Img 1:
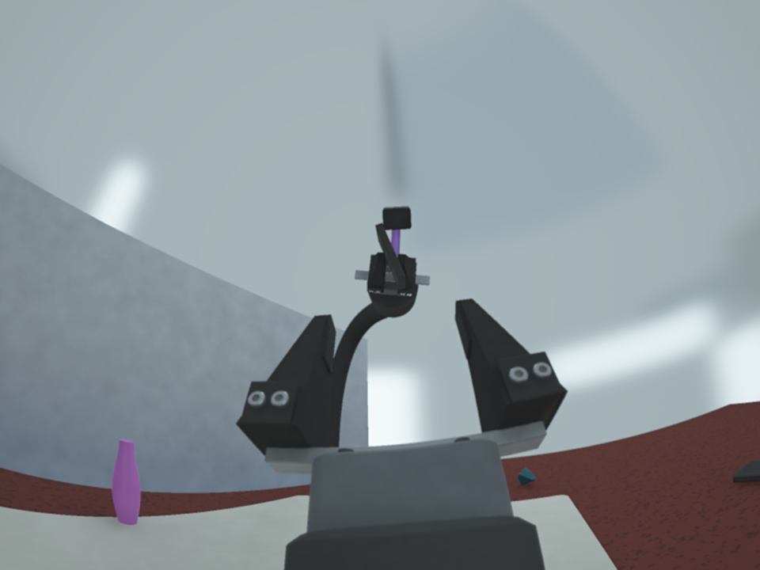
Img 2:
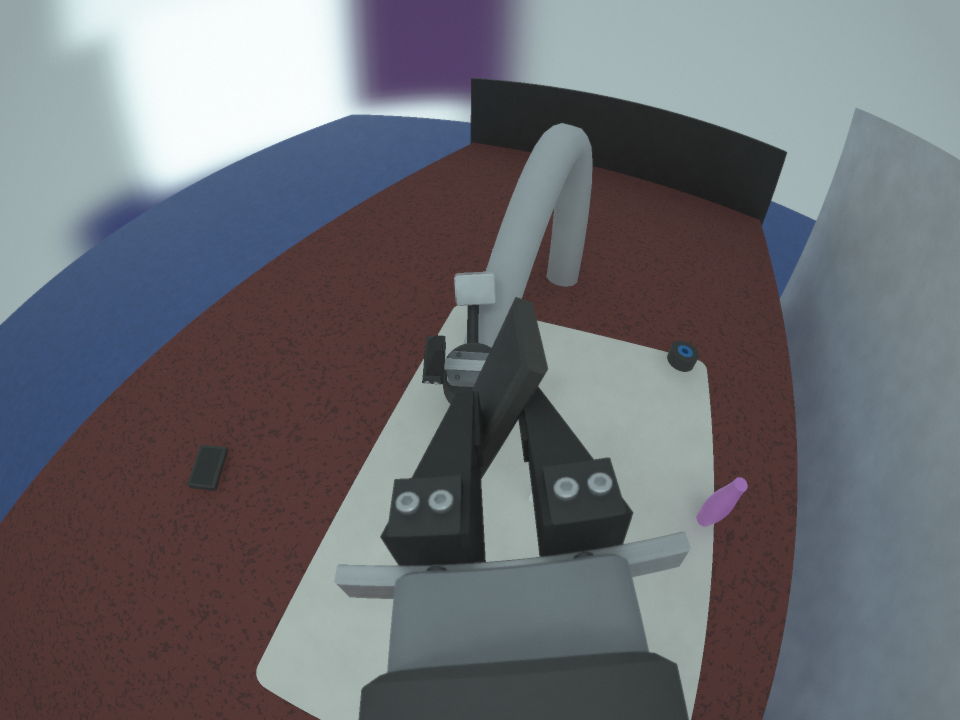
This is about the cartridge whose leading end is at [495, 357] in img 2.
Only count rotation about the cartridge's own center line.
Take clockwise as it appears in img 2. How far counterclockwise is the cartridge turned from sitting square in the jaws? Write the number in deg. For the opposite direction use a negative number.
-27

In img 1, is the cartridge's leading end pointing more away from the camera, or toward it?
toward
